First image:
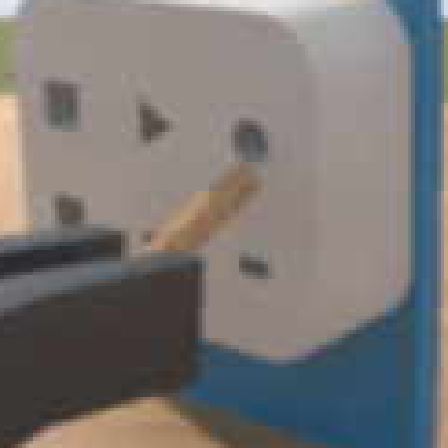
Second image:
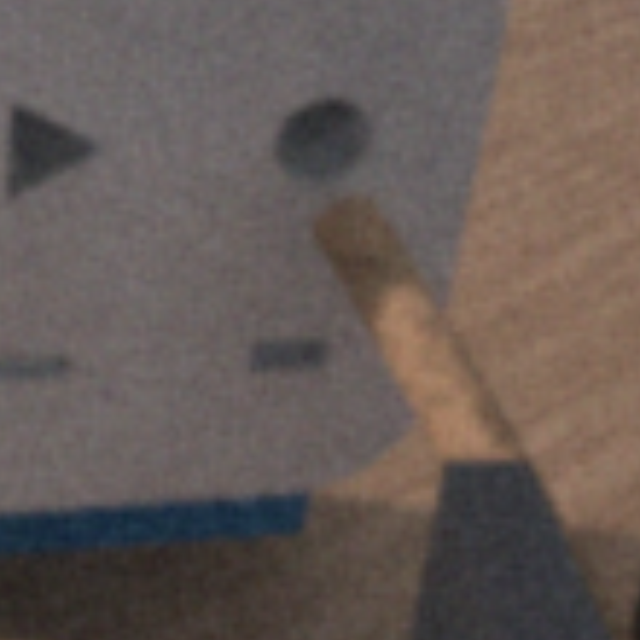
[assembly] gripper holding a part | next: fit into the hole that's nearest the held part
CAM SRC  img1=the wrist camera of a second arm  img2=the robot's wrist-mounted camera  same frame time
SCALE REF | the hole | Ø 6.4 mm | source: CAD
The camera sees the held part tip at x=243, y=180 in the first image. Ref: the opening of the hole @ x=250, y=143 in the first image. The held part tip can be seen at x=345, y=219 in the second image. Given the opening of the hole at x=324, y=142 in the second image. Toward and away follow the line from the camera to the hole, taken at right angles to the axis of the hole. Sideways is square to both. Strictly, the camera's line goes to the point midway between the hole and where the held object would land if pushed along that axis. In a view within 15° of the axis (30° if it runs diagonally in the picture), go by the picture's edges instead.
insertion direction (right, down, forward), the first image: [0.73, -0.27, 0.63]
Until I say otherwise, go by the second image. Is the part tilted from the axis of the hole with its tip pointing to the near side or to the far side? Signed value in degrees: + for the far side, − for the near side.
-17
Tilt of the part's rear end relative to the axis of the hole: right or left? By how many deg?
right, 3°
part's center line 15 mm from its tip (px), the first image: x=184, y=237
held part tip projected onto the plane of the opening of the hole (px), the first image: x=257, y=174
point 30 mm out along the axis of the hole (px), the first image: x=80, y=199
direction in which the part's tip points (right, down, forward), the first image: [0.55, -0.50, 0.67]
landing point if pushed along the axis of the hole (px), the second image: x=332, y=194
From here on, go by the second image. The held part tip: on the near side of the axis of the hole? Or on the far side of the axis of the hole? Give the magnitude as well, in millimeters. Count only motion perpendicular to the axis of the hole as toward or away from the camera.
far side, 4 mm
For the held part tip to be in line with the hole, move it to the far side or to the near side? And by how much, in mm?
near side, 4 mm
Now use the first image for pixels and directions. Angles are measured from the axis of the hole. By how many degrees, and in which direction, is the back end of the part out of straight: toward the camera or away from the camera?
6°, toward the camera
